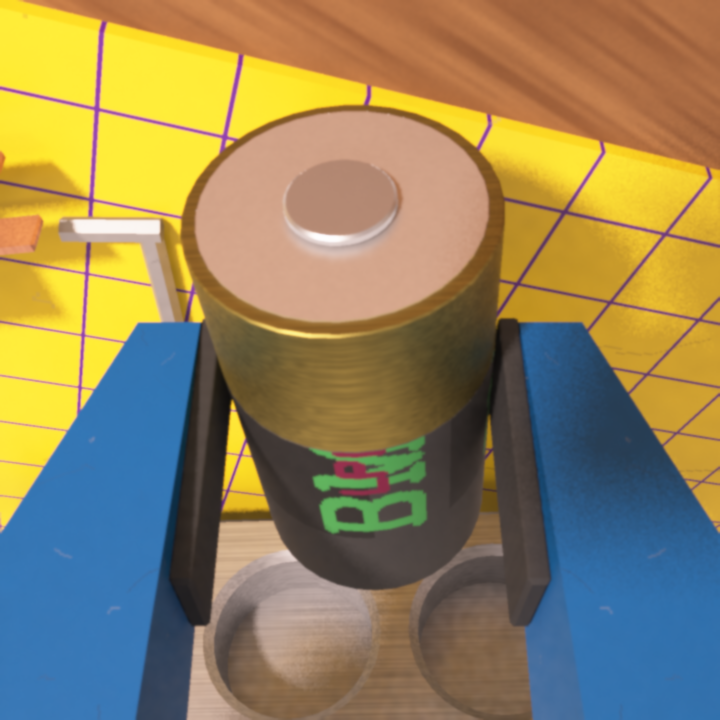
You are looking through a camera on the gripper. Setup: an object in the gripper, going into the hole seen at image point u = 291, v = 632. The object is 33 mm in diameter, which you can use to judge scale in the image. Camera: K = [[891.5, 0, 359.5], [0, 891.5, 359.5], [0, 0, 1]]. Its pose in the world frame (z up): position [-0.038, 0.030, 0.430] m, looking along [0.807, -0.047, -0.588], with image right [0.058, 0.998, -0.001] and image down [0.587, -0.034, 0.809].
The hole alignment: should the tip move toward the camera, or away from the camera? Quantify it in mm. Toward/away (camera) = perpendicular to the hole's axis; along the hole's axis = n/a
5.6 mm away
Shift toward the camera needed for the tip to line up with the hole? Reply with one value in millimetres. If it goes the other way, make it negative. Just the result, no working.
-5.6
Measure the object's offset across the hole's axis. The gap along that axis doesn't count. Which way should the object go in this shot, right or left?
It should go left.
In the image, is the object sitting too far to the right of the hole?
Yes
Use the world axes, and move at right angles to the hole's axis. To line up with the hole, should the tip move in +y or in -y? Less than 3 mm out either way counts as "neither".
-y
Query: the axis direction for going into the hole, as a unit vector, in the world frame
[1.00, 0.01, 0.00]
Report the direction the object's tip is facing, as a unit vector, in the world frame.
[1.00, 0.01, 0.00]
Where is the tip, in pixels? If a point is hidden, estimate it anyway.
(375, 490)
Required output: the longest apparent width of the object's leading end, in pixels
211
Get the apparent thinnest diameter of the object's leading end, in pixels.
188
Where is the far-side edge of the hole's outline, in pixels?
(275, 560)
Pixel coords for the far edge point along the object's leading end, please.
(349, 405)
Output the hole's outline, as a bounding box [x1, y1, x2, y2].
[212, 557, 370, 715]
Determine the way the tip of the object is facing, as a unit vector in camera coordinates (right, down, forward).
[0.07, 0.59, 0.81]
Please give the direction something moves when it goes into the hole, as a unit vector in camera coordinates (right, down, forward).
[0.07, 0.59, 0.81]
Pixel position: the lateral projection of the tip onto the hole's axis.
(238, 493)
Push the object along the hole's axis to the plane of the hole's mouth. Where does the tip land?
(391, 631)
